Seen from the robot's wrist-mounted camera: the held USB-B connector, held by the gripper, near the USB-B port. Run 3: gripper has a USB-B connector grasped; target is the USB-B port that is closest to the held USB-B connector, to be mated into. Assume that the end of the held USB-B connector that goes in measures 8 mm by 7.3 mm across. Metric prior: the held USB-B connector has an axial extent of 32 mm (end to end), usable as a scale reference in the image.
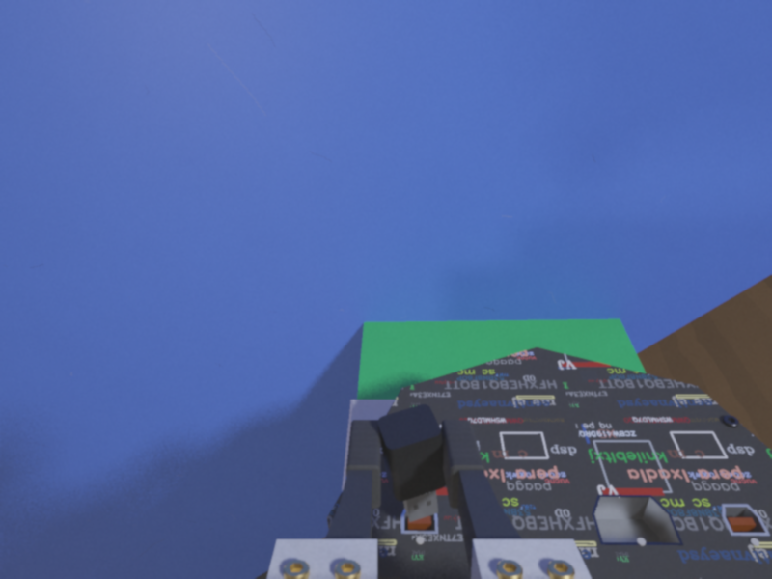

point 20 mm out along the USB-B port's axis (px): [419, 472]

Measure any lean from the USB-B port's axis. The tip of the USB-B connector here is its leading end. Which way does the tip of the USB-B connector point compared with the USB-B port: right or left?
Right

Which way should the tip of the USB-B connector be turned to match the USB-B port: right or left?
Left
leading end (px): [419, 506]
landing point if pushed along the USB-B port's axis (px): [419, 519]
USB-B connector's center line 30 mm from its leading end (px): [409, 432]

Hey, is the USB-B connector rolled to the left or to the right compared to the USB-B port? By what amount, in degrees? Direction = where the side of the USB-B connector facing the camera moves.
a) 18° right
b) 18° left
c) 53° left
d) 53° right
a

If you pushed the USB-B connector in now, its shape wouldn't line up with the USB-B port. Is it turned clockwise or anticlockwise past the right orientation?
It's turned anticlockwise past it.
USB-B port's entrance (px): [419, 518]
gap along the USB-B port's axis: 6.0 mm
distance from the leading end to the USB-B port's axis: 0.4 mm
